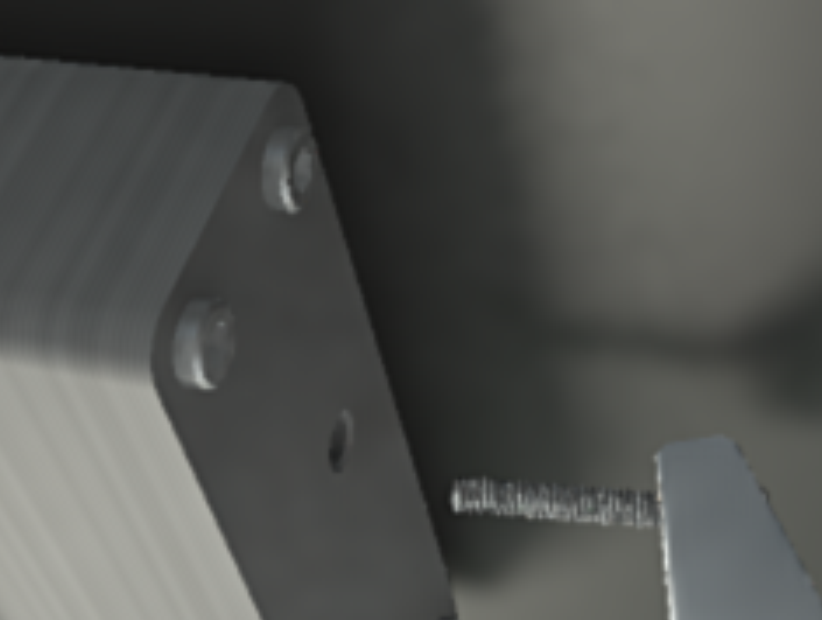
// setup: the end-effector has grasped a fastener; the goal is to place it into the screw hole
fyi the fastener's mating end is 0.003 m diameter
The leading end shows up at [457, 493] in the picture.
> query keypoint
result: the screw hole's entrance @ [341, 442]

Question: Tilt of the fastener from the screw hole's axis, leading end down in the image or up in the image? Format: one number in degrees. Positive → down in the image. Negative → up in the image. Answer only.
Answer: +6

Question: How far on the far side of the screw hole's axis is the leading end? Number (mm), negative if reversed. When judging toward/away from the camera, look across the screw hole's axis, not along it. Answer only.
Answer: +5.5

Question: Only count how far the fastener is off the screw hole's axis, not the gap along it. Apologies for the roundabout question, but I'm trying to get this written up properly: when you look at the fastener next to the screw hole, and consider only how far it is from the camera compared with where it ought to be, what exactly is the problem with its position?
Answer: It's too far from the camera

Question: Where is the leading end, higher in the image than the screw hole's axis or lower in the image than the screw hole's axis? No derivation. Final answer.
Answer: lower

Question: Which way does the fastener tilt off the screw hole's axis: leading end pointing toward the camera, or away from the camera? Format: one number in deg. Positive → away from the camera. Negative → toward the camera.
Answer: +1

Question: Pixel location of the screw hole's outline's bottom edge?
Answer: [337, 467]

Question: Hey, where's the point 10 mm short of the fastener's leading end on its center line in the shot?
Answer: [576, 503]

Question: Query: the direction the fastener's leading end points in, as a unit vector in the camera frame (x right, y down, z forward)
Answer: [-0.90, -0.02, 0.44]

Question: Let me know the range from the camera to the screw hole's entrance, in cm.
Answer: 14.8 cm

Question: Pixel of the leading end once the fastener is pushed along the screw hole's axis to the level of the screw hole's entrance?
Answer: [359, 474]
